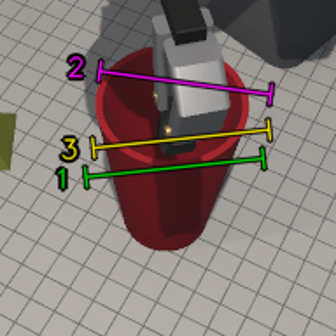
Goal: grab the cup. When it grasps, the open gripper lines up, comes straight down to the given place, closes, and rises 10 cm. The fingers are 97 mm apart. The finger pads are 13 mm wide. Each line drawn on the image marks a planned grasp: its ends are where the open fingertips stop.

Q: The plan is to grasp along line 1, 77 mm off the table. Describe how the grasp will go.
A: It's held firmly, and lifts cleanly.
